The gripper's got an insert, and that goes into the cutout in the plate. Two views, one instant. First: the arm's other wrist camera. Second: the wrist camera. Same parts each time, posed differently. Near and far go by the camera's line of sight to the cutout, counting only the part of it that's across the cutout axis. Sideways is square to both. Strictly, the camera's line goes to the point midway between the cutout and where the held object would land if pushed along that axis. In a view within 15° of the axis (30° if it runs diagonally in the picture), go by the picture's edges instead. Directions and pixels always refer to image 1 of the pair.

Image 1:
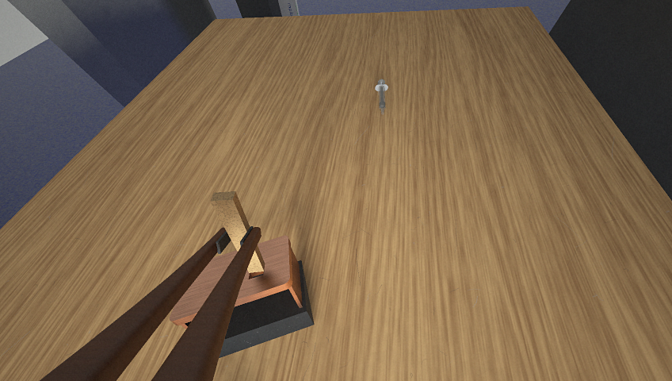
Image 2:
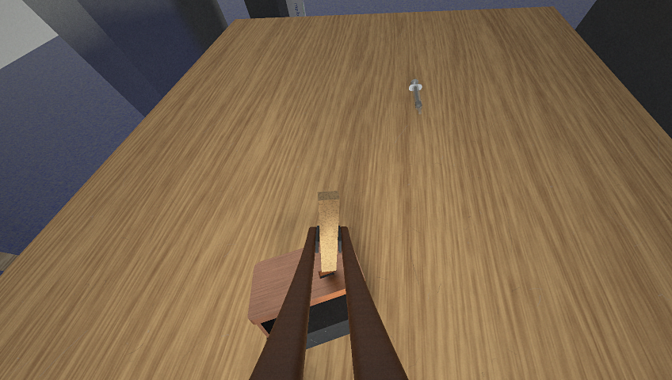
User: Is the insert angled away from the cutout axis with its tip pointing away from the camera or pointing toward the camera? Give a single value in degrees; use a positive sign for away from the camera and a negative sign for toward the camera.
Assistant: +16
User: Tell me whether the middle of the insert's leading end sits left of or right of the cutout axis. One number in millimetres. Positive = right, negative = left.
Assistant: +2.7
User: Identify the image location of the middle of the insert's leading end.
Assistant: (257, 268)
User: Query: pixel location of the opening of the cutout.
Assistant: (256, 273)
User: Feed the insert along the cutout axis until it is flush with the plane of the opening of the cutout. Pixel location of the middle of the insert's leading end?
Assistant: (259, 272)
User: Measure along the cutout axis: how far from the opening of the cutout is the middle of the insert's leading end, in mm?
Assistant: 5.4 mm

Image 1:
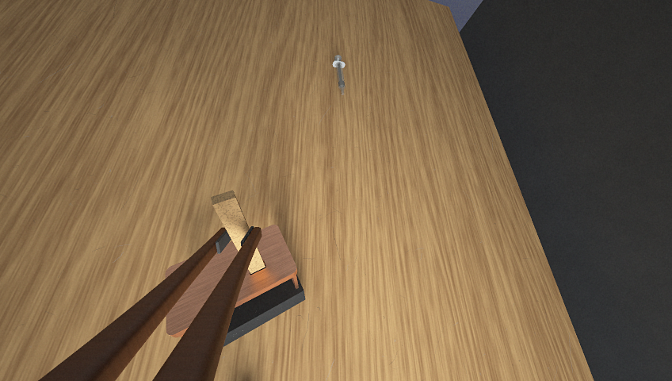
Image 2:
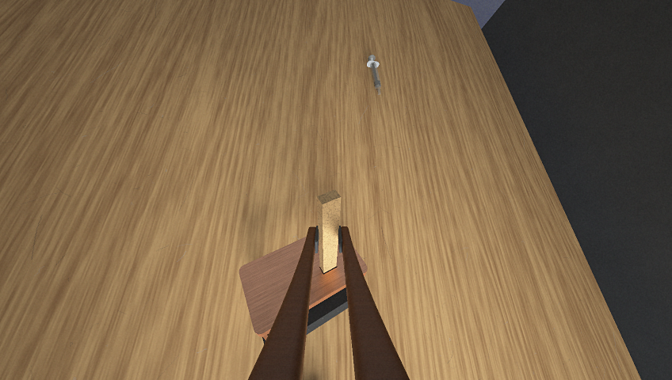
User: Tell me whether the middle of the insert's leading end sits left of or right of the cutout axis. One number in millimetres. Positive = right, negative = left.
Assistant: 0.0
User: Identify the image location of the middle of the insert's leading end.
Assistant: (257, 267)
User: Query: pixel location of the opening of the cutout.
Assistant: (257, 267)
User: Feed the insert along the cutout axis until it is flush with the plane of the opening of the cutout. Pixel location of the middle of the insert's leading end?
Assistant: (257, 267)
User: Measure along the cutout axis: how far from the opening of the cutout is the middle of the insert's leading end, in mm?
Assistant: 0.2 mm

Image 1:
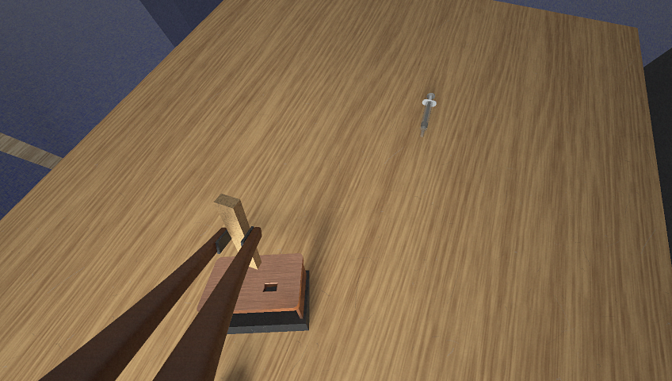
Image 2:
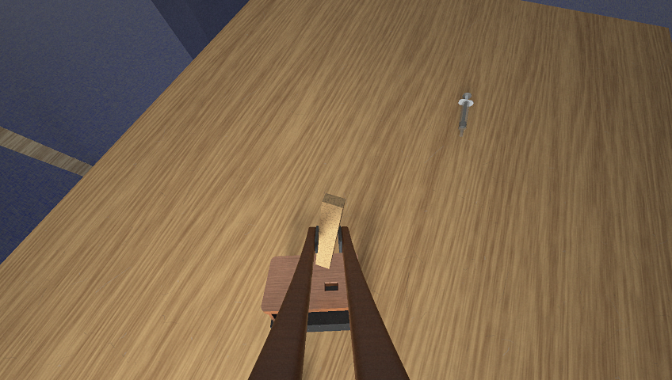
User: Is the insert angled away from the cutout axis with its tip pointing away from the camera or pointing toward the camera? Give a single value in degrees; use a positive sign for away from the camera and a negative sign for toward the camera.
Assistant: +10
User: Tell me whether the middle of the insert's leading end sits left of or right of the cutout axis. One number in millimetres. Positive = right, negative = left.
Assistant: -1.9
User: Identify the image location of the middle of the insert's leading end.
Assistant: (253, 263)
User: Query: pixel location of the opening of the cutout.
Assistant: (270, 287)
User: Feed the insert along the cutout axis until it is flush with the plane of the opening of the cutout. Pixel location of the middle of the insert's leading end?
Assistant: (266, 285)
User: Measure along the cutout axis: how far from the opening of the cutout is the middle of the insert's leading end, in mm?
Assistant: 44.6 mm
